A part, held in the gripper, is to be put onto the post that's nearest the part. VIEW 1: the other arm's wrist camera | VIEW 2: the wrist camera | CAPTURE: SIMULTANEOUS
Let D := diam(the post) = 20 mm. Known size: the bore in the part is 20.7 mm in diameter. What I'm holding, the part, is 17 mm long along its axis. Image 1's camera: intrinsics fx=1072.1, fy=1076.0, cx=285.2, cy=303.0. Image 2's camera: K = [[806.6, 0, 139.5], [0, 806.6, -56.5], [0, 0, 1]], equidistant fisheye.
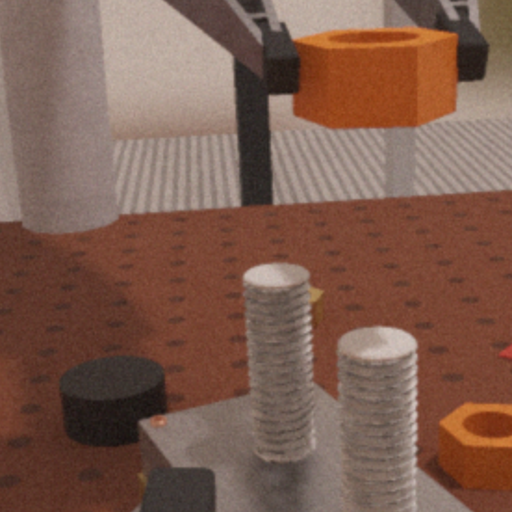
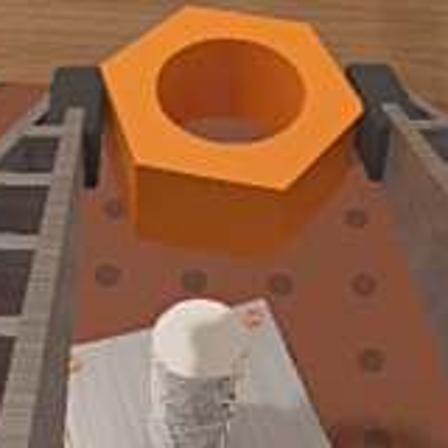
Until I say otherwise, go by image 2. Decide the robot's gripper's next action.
It's lined up and straight, so push it straight on.
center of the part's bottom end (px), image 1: (374, 114)
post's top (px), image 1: (376, 341)
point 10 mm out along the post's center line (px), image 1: (376, 302)
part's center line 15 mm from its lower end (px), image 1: (373, 46)
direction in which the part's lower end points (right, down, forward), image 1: [0.04, 0.93, 0.36]
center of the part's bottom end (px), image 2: (222, 167)
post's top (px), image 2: (201, 337)
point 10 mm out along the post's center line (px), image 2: (204, 314)
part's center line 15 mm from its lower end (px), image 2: (229, 98)
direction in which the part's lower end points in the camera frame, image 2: [0.00, 0.82, 0.57]
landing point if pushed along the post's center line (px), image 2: (201, 336)
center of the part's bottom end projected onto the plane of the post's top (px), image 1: (376, 341)
